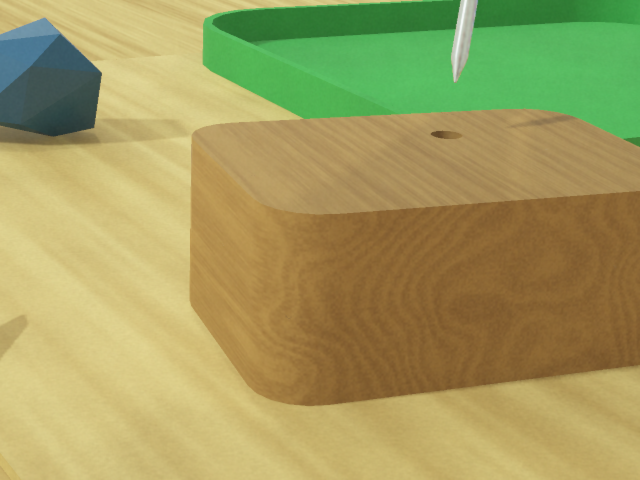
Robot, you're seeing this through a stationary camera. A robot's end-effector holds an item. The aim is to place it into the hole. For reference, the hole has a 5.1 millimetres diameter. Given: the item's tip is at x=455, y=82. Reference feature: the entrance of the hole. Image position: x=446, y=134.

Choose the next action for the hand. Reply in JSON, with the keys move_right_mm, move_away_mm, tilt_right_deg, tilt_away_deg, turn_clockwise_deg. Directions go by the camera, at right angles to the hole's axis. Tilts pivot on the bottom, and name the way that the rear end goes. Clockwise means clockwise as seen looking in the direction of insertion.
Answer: {"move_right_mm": -0.7, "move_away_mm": -2.6, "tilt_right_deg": -5, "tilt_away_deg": -31, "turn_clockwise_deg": 0}
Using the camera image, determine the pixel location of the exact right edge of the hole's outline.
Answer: x=462, y=135
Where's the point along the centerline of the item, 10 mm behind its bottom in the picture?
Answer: x=465, y=23
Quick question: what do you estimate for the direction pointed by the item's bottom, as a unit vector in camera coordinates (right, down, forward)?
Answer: [-0.18, 0.96, -0.19]
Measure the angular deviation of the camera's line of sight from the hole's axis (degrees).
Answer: 75
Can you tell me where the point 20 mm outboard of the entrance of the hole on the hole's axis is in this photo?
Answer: x=456, y=9
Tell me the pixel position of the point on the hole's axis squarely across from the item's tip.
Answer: x=450, y=86
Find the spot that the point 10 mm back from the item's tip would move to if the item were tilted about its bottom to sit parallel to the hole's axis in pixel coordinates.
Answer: x=460, y=19
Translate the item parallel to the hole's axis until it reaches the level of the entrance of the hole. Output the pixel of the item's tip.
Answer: x=451, y=131
